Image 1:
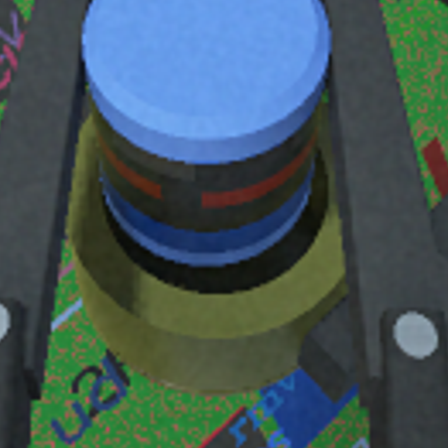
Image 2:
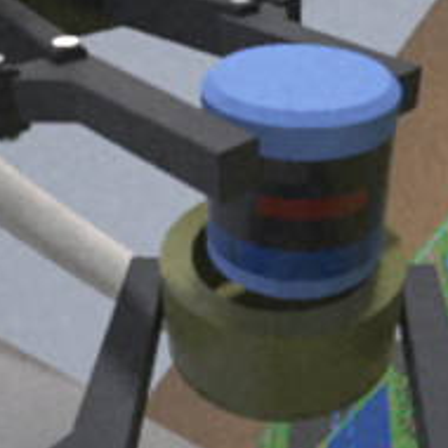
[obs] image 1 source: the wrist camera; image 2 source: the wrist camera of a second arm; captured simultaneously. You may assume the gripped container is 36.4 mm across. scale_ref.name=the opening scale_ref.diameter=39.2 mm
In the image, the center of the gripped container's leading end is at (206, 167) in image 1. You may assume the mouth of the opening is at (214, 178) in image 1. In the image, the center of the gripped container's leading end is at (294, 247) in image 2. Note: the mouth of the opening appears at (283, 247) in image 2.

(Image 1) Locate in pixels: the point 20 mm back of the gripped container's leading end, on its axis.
(206, 98)
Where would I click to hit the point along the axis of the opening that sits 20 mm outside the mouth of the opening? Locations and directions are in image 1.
(216, 110)
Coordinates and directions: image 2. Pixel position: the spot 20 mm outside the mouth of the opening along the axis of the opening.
(284, 166)
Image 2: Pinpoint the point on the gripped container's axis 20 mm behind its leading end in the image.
(297, 165)
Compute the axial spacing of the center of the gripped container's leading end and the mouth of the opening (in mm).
0 mm
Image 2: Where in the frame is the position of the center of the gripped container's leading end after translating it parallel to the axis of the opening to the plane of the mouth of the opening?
(294, 248)
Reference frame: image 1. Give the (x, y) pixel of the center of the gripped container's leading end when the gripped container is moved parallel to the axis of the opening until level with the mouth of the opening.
(206, 168)
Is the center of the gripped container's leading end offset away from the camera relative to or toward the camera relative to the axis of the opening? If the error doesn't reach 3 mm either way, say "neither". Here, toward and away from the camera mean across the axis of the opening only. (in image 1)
neither
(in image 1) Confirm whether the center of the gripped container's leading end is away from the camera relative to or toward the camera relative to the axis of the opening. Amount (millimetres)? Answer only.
away, 2 mm
